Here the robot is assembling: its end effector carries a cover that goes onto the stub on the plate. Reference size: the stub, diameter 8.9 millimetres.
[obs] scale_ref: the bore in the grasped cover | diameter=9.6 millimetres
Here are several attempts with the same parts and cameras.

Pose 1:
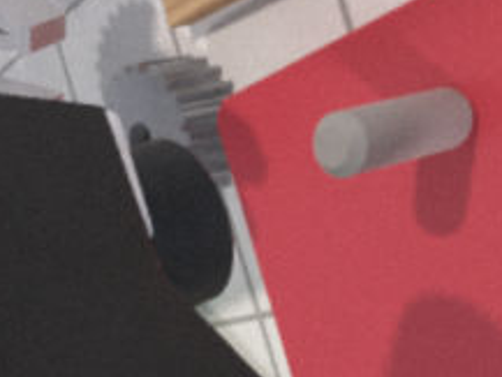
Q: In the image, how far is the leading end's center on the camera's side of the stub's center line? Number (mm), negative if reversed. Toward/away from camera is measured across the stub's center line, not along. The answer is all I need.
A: 4.1
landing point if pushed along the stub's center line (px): [362, 171]

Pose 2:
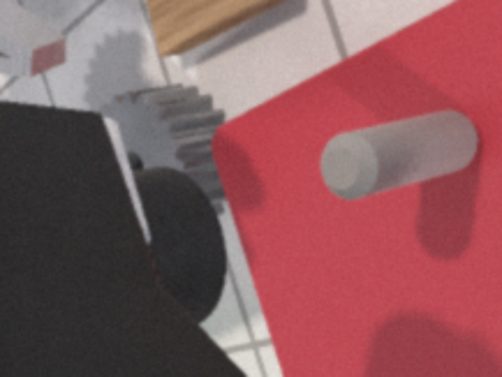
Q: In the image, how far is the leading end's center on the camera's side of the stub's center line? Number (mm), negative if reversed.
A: -2.5
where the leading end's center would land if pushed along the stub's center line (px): [332, 203]

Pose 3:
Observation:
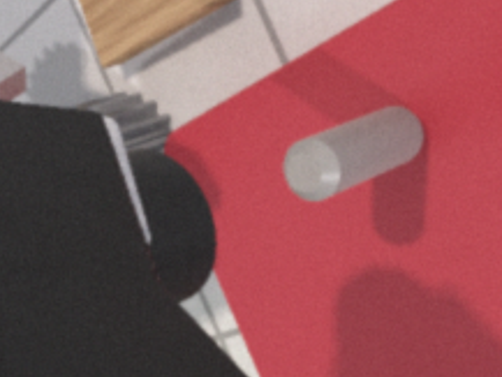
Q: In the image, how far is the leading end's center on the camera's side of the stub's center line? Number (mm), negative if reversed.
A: -0.8
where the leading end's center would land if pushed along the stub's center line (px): [296, 168]

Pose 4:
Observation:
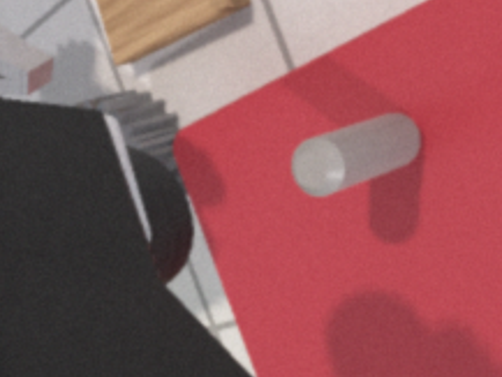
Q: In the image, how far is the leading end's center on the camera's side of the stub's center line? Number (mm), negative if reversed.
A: -1.0
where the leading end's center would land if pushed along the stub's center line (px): [301, 159]

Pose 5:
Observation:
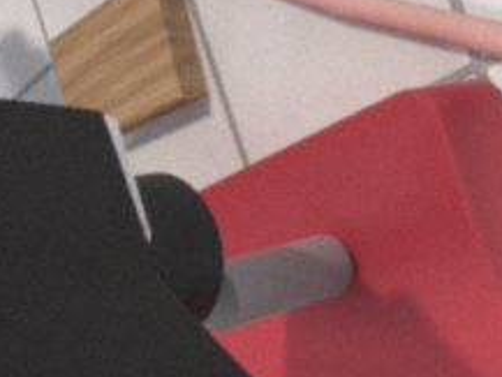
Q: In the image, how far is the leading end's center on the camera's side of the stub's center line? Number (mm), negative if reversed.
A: 4.9
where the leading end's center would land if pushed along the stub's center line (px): [214, 241]

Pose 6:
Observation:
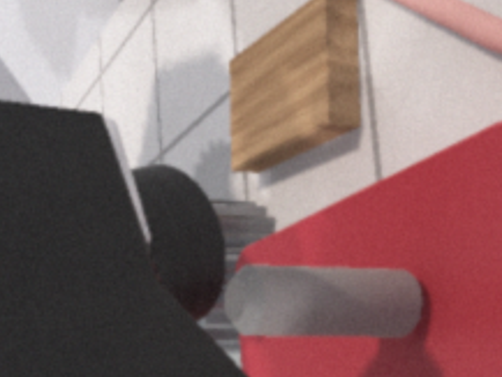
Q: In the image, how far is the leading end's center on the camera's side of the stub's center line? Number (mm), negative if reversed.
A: 2.8
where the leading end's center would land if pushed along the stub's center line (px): [247, 248]

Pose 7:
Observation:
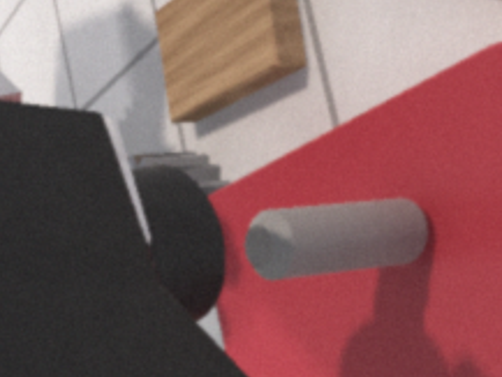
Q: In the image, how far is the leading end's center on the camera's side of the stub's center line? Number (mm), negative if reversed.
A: 0.4
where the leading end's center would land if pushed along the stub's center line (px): [259, 236]

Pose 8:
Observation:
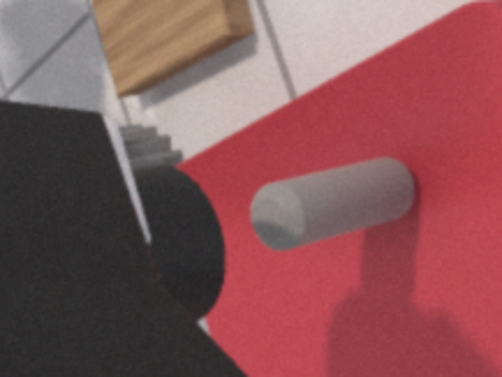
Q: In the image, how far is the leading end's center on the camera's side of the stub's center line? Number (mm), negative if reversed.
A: 0.0
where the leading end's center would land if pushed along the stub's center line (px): [267, 219]
